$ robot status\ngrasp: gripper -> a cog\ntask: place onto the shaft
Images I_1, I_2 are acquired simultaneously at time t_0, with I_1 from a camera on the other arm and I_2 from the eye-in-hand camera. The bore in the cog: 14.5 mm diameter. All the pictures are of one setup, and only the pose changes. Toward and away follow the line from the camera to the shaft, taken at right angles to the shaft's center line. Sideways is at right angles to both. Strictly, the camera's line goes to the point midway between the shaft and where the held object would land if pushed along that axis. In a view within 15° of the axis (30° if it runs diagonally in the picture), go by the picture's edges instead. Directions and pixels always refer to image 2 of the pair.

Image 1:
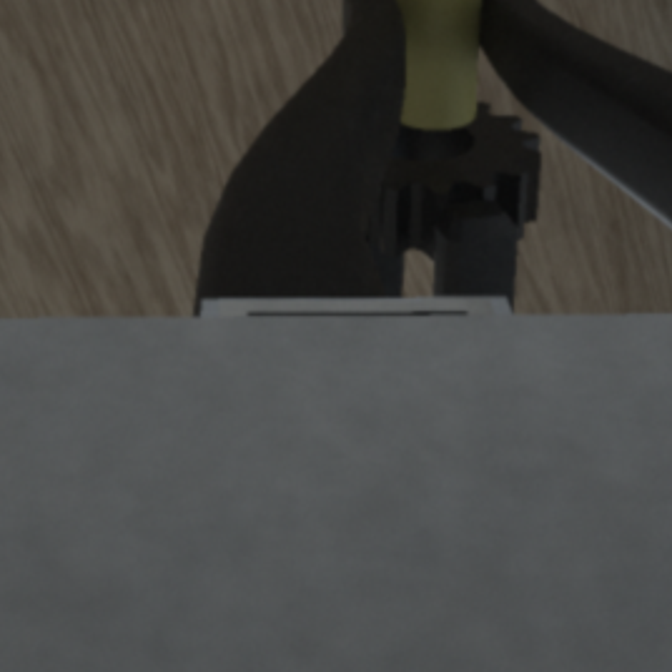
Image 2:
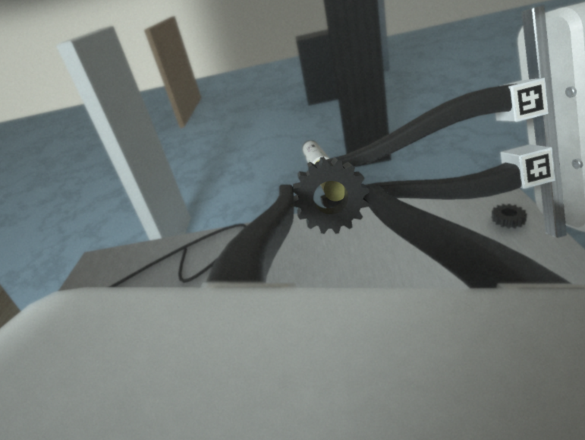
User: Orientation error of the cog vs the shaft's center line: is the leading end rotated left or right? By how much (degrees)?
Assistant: 0°

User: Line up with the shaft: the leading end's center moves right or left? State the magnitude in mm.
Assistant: 3.7 mm right
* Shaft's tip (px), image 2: [335, 189]

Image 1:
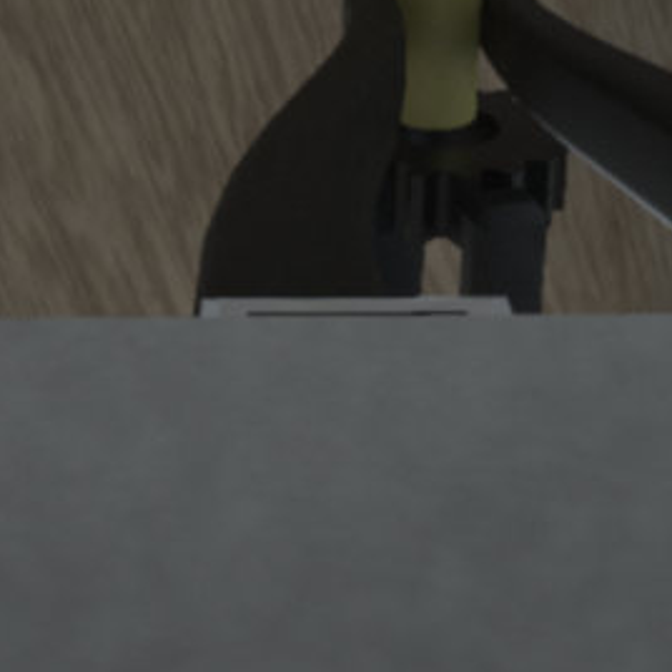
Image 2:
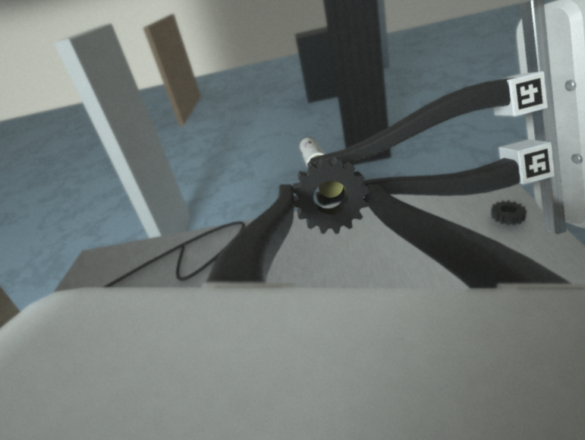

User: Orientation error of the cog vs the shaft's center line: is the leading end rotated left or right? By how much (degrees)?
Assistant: 0°

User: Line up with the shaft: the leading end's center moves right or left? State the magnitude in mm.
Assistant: 2.5 mm right
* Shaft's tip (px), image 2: [330, 185]

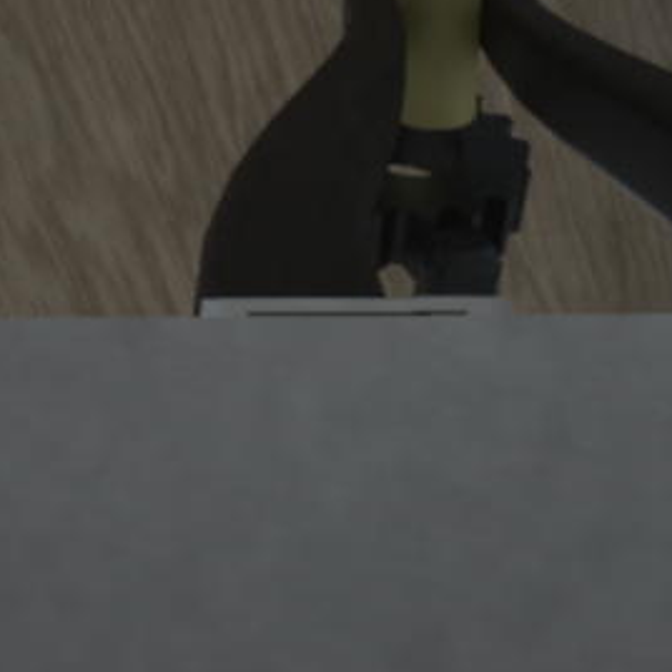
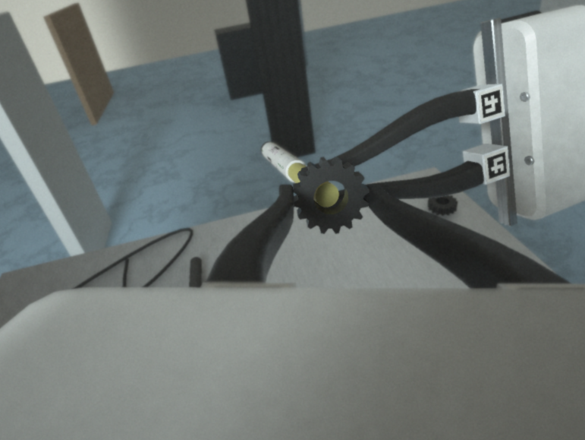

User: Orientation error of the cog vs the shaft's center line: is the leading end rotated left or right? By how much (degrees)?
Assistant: 12° right

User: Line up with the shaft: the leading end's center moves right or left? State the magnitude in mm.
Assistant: 1.1 mm right
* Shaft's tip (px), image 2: [327, 195]

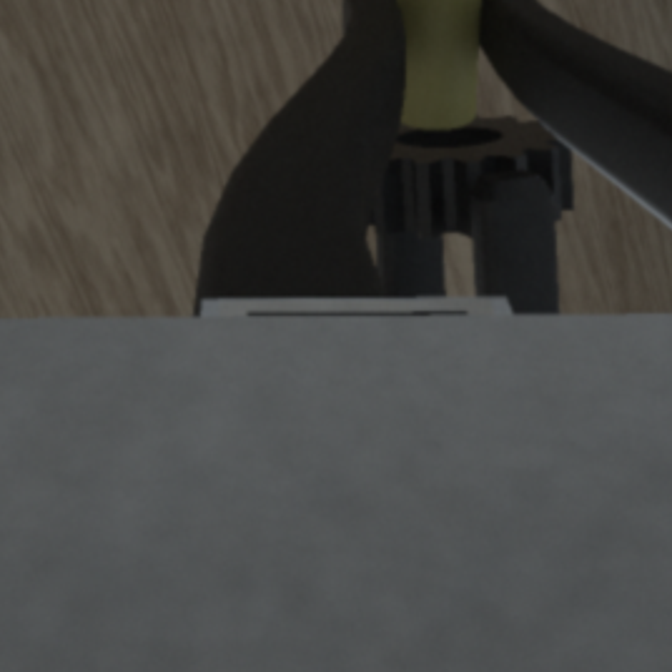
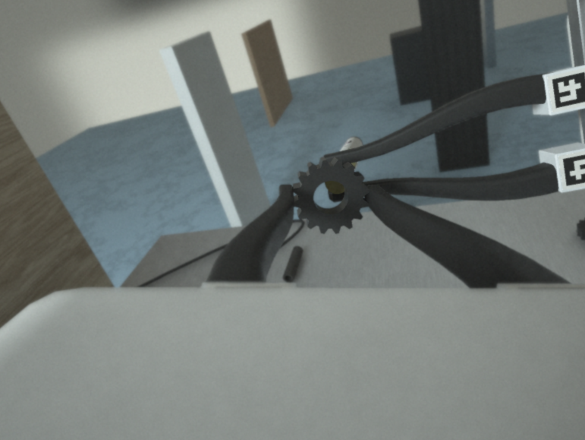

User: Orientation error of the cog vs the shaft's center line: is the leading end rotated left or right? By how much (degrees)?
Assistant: 14° left

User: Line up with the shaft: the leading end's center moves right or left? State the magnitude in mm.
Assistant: 3.1 mm right
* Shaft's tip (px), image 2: [336, 181]
